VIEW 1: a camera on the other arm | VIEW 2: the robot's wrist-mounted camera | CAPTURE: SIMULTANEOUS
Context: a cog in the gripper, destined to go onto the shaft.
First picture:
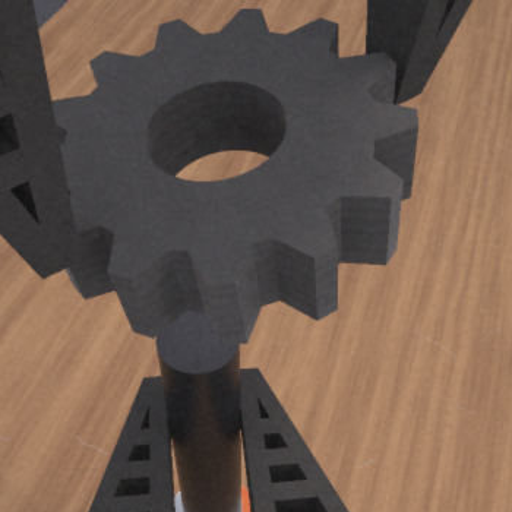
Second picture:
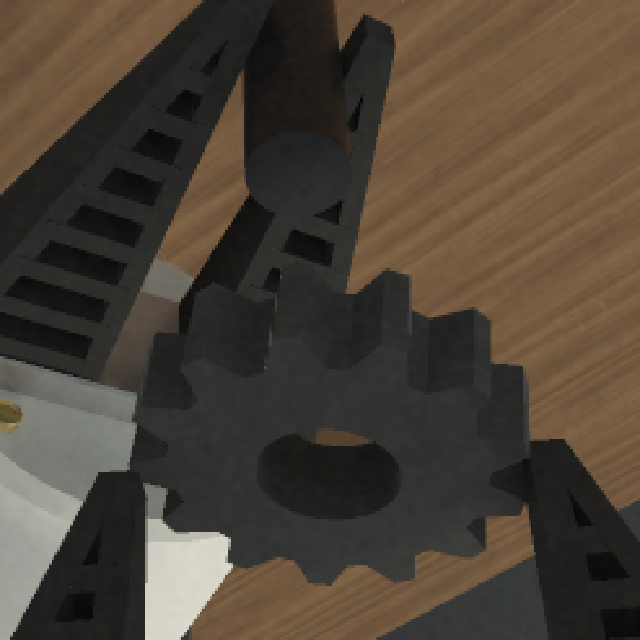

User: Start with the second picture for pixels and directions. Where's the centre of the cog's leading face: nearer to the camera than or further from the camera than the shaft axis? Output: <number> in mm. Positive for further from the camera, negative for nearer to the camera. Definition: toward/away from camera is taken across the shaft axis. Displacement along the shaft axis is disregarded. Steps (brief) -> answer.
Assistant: The second picture: leading end at (336, 402), shaft at (298, 175)
The first picture: leading end at (227, 196), shaft at (197, 339)
Let g be the gap along the axis, d the offset away from the second picture's camera, and s the offset to the right in the second picture
s ≈ 2.2 mm
In the second picture it looks 22.5 mm out along the axis: 0.63 g + 0.77 d - 0.01 s = 22.5
In the first picture it looks 15.1 mm out along the axis: 0.61 g - 0.69 d + 0.39 s = 15.1
Solving: g = 29.3 mm, d = 5.3 mm
So: 5.3

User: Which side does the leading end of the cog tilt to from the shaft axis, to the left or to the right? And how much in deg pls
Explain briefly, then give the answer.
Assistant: Leading end at (336, 402)
10 mm back along its center line: (328, 481)
If it were straight, that would be at (342, 481)
The difference has a component of 14.2 px to the left
At about 10.55 px/mm, that's 14.2 / 10.55 = 1.3 mm
Its rear end leans asin(1.3 / 10) = 7° that way, so its leading end points to the right
So: Right, 7°

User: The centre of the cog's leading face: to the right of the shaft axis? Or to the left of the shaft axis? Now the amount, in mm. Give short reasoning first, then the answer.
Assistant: Leading end at (336, 402), shaft at (298, 175)
Gap along the axis ≈ 29.2 mm
Pushed straight on, it lands at (321, 210)
Its miss has a component of 20.0 px to the right
Scale that way ≈ 8.89 px/mm
Offset = 20.0 / 8.89 = 2.2 mm
So: Right, 2.2 mm
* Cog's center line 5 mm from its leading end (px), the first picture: (221, 161)
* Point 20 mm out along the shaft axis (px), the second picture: (306, 301)
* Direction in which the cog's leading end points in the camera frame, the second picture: [0.06, -0.77, 0.64]
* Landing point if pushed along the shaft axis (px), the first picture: (231, 356)
